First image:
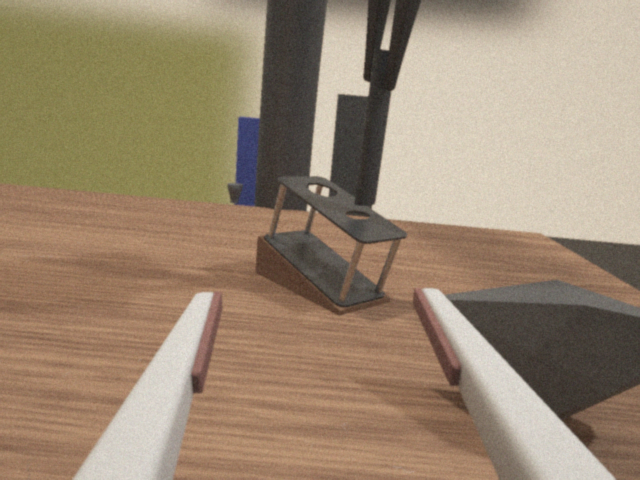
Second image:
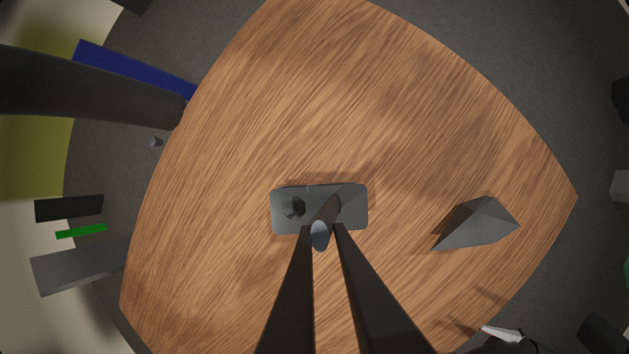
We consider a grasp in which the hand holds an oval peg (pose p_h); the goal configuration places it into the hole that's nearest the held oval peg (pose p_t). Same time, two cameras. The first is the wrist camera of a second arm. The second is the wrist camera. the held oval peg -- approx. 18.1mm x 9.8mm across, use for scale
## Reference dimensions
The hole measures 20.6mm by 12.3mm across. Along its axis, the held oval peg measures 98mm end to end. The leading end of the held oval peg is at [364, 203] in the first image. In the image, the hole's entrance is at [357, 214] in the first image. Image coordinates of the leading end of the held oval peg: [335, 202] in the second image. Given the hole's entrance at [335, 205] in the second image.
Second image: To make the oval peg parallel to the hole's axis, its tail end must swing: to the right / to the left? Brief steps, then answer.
Tip at [335, 202]
50 mm back along its center line: [329, 215]
If it were straight, that would be at [342, 211]
The difference has a component of 12.8 px to the left
At about 1.38 px/mm, that's 12.8 / 1.38 = 9.3 mm
Its tail end leans asin(9.3 / 50) = 11° that way, so its tip points to the right
=> right
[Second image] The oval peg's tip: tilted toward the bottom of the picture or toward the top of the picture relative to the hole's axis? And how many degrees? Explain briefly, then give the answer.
Tip at [335, 202]
50 mm back along its center line: [329, 215]
If it were straight, that would be at [342, 211]
The difference has a component of 4.0 px toward the bottom of the picture
At about 1.37 px/mm, that's 4.0 / 1.37 = 2.9 mm
Its tail end leans asin(2.9 / 50) = 3° that way, so its tip points toward the top of the picture
=> up, 3°
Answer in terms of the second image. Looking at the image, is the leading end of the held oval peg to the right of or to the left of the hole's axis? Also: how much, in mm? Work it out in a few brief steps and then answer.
Tip at [335, 202], hole at [335, 205]
Gap along the axis ≈ 8.1 mm
Pushed straight in, it lands at [334, 201]
Its miss has a component of 0.6 px to the left
Scale that way ≈ 1.02 px/mm
Offset = 0.6 / 1.02 = 0.6 mm
=> left, 0.6 mm
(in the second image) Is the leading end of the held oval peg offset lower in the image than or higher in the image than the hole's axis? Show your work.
Tip at [335, 202], hole at [335, 205]
Gap along the axis ≈ 8.1 mm
Pushed straight in, it lands at [334, 201]
Its miss has a component of 3.8 px toward the top of the picture
Scale that way ≈ 1.02 px/mm
Offset = 3.8 / 1.02 = 3.7 mm
=> higher
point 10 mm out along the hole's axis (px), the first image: [362, 201]
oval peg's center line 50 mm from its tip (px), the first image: [375, 128]
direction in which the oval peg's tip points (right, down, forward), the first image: [-0.10, 0.94, 0.33]
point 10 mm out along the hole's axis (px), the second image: [336, 207]
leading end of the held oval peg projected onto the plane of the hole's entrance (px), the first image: [361, 214]
